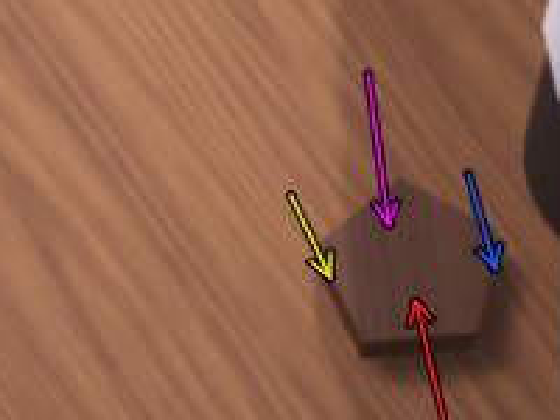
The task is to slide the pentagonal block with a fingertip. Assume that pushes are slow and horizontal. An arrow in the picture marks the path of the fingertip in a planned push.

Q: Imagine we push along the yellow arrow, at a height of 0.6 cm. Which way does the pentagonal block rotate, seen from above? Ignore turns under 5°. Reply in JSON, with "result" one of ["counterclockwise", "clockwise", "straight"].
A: {"result": "counterclockwise"}
